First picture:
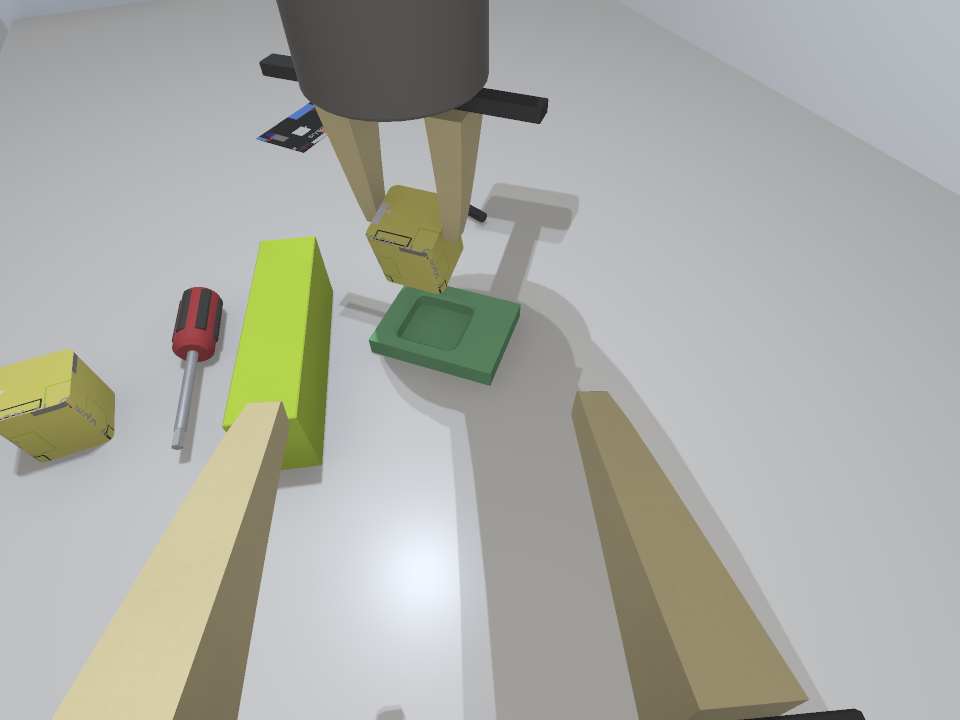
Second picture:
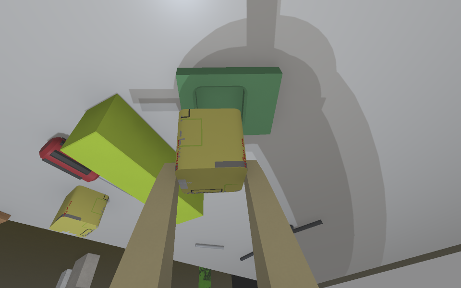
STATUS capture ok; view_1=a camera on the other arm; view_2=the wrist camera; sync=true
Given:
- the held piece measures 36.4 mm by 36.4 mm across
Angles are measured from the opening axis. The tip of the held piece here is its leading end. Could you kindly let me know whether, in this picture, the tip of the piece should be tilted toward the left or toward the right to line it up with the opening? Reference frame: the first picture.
The tip should be tilted toward the left.
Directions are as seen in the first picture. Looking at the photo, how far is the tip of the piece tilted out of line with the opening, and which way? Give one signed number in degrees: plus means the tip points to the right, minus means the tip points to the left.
7°
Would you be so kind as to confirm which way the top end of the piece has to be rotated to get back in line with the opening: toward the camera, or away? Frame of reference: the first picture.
Away
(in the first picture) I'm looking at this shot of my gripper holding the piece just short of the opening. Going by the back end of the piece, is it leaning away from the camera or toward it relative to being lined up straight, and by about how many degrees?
Toward the camera, 13°
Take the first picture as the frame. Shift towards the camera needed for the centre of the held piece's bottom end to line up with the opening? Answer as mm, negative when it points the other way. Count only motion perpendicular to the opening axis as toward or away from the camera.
12.9
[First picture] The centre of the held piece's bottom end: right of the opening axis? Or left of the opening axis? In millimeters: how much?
left, 2.3 mm
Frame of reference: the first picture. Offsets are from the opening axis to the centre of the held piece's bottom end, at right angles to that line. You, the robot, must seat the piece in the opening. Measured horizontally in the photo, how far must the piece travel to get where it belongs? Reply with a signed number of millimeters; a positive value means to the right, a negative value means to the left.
+2.3 mm
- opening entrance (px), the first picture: (435, 319)
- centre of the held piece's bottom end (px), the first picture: (424, 261)
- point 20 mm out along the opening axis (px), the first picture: (432, 295)
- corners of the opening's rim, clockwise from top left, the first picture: (419, 291), (475, 305), (452, 349), (394, 333)
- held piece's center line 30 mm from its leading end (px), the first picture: (413, 227)
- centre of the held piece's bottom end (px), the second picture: (210, 127)
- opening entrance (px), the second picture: (220, 109)
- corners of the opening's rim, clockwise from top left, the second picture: (194, 88), (245, 88), (242, 127), (198, 128)
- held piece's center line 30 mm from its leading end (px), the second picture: (211, 169)
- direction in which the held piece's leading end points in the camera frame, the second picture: [-0.07, -0.86, 0.51]
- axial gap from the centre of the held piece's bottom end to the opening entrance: 34.6 mm
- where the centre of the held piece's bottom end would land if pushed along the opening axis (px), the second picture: (209, 98)
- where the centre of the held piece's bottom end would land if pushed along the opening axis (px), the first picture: (430, 304)
